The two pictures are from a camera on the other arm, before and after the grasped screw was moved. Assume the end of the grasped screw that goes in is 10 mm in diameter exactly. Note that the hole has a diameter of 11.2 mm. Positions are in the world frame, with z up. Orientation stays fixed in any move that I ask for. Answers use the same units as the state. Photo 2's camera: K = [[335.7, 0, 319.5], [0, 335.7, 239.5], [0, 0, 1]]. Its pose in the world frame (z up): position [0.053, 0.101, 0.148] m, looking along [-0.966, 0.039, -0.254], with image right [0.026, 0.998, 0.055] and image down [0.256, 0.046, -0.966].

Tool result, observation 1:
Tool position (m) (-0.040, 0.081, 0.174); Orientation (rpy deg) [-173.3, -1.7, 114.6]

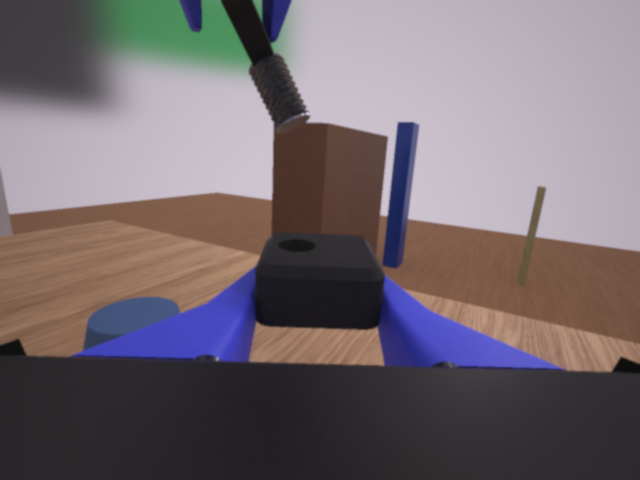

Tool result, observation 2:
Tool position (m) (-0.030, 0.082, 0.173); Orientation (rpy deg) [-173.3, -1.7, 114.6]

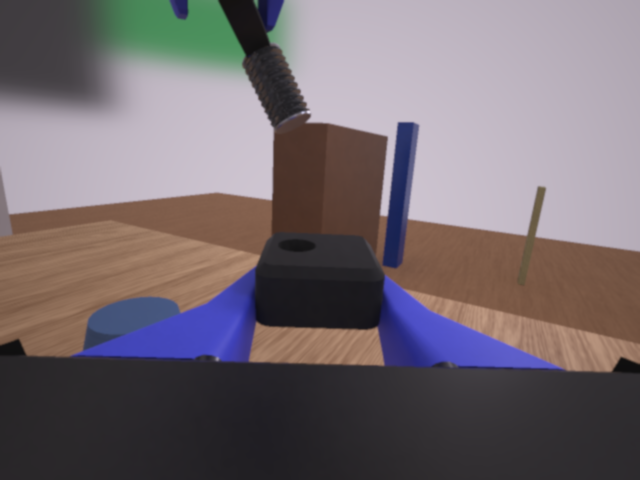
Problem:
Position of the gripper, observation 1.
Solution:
(-0.040, 0.081, 0.174)
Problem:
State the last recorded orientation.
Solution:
[-173.3, -1.7, 114.6]
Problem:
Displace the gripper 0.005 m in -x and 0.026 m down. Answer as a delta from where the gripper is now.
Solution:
(-0.005, 0.000, -0.026)
